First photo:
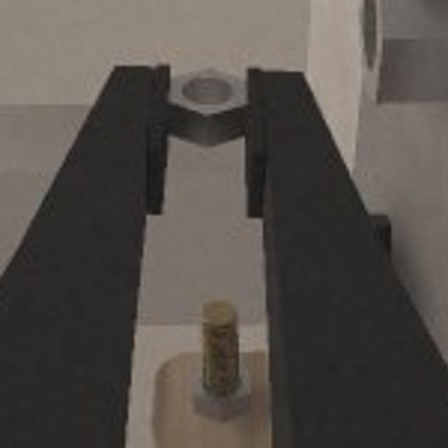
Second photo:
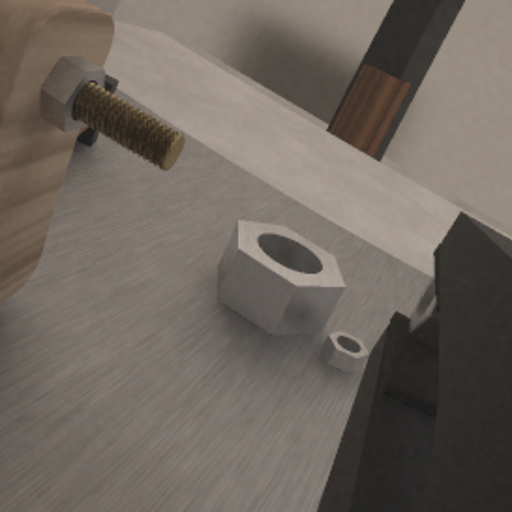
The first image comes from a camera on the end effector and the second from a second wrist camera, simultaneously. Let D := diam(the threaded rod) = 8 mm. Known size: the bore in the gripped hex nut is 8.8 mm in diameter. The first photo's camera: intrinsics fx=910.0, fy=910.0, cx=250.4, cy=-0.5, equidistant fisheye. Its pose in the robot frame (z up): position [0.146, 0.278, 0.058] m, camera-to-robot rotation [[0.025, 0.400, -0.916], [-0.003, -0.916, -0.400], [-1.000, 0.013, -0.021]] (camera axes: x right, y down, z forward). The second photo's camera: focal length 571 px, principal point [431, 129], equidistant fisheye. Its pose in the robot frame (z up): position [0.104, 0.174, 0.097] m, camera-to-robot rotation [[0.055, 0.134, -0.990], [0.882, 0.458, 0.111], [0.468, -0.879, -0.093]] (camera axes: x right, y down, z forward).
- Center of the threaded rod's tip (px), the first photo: [219, 312]
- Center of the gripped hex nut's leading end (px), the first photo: [207, 124]
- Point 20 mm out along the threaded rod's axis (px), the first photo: [216, 238]
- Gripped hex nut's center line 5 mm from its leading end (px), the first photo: [207, 99]
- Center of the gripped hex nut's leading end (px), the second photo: [427, 297]
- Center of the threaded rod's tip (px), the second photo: [175, 153]
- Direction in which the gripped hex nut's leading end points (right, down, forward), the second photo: [-0.86, -0.51, -0.07]
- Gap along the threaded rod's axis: 52.2 mm
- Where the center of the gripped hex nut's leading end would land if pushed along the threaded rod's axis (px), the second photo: [157, 158]
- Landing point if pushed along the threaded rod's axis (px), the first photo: [214, 342]

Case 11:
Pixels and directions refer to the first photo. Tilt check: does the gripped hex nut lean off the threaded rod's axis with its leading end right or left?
Left

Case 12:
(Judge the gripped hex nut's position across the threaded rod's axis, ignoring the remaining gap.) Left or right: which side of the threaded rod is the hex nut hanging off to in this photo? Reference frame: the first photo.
left

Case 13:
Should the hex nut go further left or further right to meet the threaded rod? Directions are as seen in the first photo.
right

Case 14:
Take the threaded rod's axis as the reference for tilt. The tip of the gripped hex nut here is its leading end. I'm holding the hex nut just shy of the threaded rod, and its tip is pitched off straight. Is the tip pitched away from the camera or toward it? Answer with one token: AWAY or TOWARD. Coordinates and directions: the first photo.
AWAY

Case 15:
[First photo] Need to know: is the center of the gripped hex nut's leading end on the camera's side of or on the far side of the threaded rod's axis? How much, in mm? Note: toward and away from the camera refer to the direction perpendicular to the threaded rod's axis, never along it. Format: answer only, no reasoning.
Camera's side, 9.1 mm

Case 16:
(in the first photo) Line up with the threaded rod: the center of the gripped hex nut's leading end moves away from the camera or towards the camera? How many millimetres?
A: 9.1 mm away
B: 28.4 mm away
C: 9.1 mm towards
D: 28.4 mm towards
A

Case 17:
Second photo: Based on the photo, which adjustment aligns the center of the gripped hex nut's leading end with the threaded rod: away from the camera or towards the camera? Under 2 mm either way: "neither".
Away

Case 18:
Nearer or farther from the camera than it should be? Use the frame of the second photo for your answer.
nearer

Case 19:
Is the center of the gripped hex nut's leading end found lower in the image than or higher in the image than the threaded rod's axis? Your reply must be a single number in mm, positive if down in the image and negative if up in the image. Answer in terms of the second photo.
2.4
